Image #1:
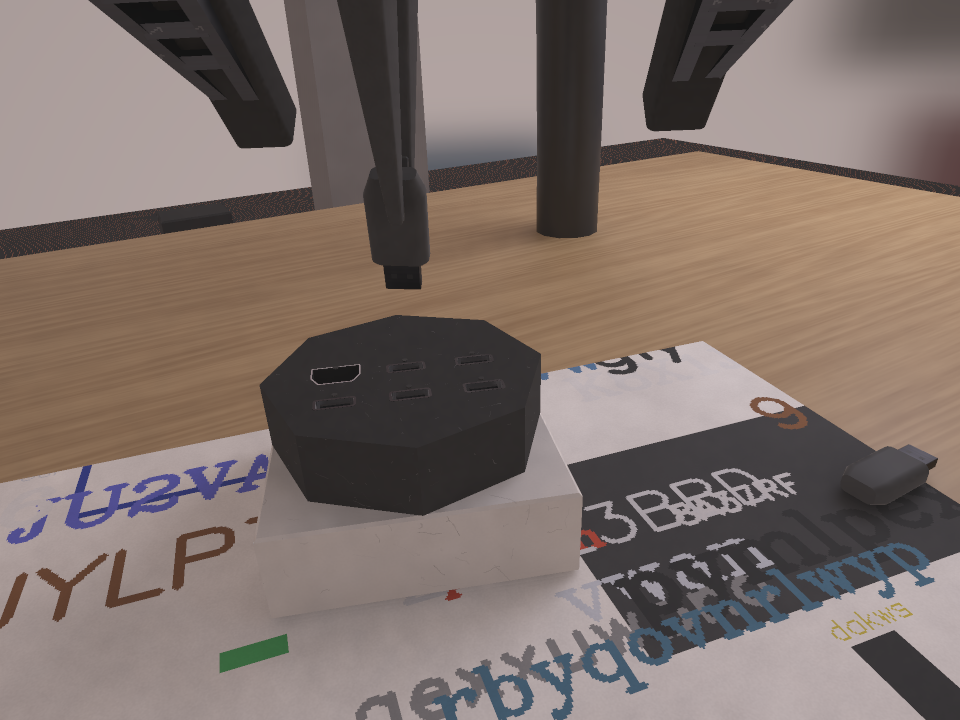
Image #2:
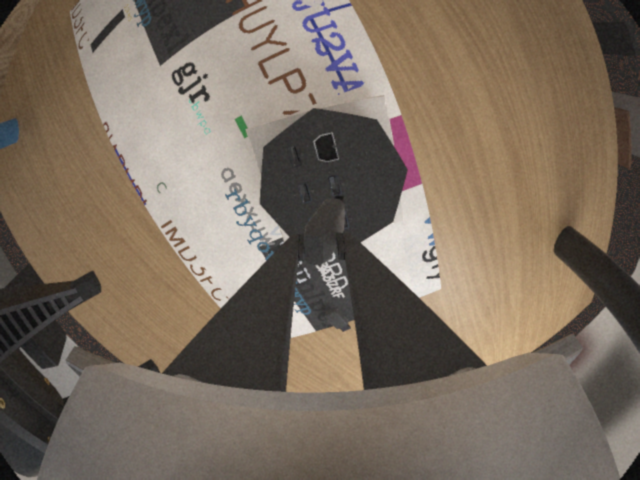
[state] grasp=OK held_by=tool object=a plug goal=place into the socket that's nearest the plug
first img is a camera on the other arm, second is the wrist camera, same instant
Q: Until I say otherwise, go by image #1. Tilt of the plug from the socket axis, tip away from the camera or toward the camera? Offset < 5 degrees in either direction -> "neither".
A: away
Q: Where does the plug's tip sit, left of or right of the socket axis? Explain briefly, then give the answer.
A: Tip at (404, 285), socket at (405, 367)
Gap along the axis ≈ 31.3 mm
Pushed straight in, it lands at (411, 366)
Its miss has a component of 5.7 px right
Scale that way ≈ 2.77 px/mm
Offset = 5.7 / 2.77 = 2.1 mm
So: right
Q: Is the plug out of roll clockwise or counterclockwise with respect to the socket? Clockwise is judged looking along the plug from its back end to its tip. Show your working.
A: Across its tip, its midline runs from (386, 284) to (421, 286)
Matched to the socket, that would run from (386, 287) to (421, 283)
So it's rolled about 13° clockwise
So: clockwise
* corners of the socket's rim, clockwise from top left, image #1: (388, 365), (422, 362), (423, 368), (389, 372)
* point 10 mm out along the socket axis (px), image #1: (403, 342)
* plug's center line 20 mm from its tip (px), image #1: (399, 236)
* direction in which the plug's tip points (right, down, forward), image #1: [0.00, 0.70, 0.71]
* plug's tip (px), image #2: (340, 206)
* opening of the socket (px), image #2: (335, 185)
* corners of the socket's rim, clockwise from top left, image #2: (329, 177), (336, 175), (340, 193), (333, 195)
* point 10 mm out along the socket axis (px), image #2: (336, 190)
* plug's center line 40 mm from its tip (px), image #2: (315, 247)
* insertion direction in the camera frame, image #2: [-0.01, -0.49, 0.87]
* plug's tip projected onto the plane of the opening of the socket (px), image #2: (335, 188)
